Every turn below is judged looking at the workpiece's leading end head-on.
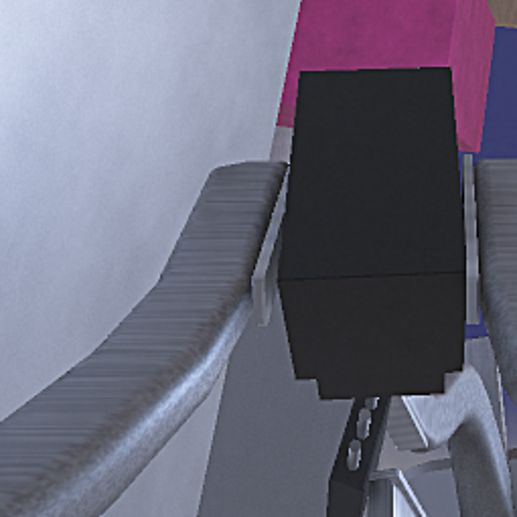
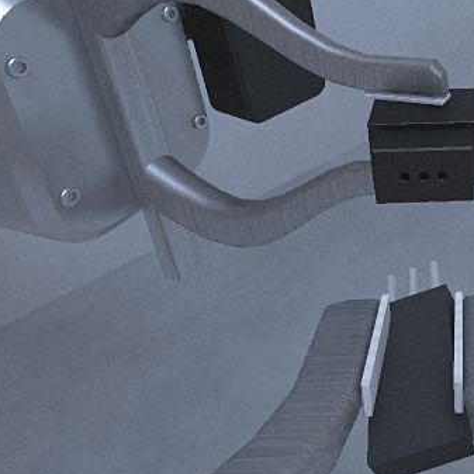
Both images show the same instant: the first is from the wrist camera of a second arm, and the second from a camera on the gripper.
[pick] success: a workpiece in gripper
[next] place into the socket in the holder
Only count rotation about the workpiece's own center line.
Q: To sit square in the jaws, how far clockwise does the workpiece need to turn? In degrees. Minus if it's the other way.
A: -17
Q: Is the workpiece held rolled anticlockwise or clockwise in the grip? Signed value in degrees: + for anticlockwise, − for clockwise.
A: -17
